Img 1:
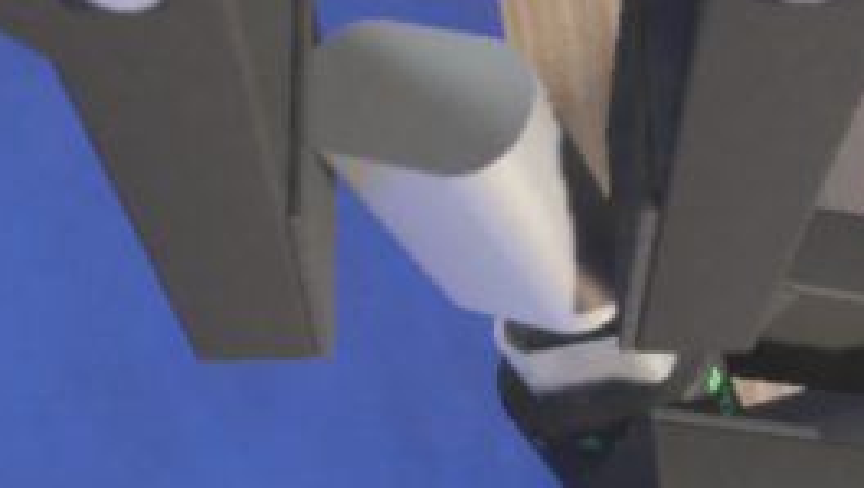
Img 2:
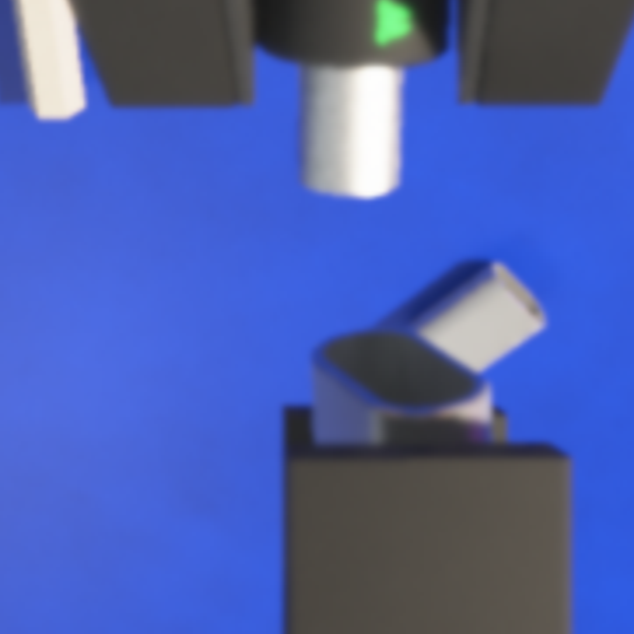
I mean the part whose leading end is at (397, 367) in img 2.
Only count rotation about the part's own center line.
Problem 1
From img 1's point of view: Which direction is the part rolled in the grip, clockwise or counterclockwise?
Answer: Clockwise
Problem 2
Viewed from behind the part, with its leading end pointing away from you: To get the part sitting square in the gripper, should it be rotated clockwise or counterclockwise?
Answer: Counterclockwise
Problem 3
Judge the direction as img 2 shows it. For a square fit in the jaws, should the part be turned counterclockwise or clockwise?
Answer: Clockwise
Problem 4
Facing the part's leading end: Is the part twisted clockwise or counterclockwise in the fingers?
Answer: Counterclockwise
